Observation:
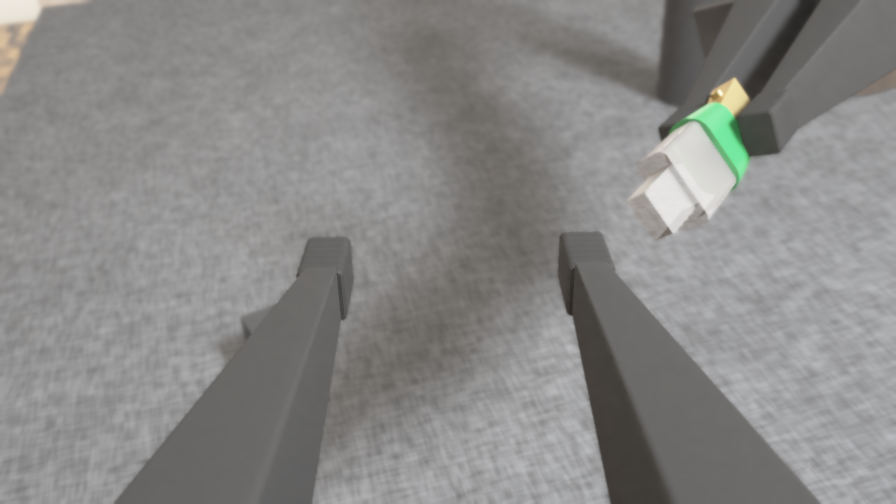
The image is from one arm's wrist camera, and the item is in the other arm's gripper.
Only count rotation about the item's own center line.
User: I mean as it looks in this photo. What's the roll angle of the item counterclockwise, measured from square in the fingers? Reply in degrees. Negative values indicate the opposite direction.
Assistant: 20

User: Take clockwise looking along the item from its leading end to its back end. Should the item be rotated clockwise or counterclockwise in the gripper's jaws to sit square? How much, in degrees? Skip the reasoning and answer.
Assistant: 20° clockwise
